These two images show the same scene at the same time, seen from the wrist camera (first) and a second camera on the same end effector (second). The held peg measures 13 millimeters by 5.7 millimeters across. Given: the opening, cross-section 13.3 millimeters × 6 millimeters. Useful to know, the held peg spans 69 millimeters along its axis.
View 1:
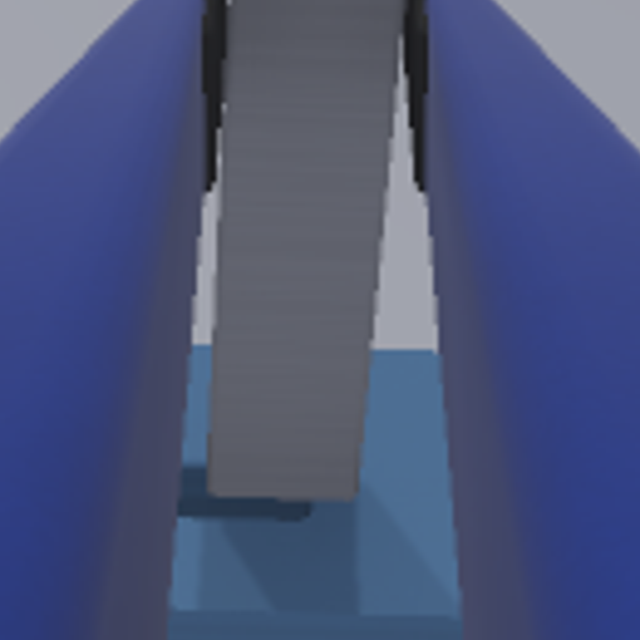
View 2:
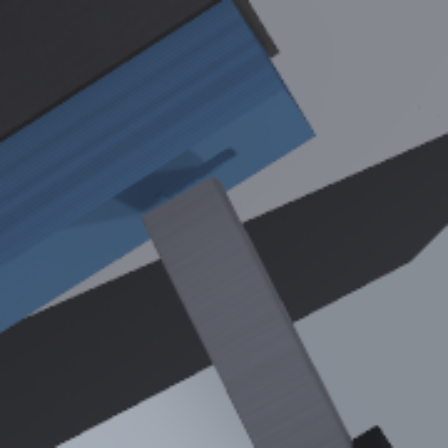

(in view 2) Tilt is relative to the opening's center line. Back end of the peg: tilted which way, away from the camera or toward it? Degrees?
Toward the camera, 2.7°
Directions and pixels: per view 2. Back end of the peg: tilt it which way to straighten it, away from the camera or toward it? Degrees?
Away from the camera, 2.7°
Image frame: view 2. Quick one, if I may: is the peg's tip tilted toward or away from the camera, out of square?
Away
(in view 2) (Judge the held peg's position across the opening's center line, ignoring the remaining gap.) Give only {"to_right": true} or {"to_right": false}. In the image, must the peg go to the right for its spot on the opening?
{"to_right": true}
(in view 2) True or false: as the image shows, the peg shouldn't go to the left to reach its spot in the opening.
True
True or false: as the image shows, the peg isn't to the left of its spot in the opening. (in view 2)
False
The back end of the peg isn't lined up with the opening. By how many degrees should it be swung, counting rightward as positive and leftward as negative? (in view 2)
+3.4°
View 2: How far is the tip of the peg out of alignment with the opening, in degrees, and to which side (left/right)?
3.4 degrees, right
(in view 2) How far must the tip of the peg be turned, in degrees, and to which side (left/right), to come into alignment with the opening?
3.4 degrees, left
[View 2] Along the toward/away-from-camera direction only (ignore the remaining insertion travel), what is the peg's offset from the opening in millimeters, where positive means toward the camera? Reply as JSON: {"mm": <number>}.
{"mm": -0.8}
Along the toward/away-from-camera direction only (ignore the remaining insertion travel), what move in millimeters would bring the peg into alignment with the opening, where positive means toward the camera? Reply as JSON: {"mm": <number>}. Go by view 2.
{"mm": 0.8}
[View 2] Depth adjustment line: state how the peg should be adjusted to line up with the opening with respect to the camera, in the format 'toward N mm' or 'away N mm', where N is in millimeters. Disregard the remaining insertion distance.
toward 0.8 mm
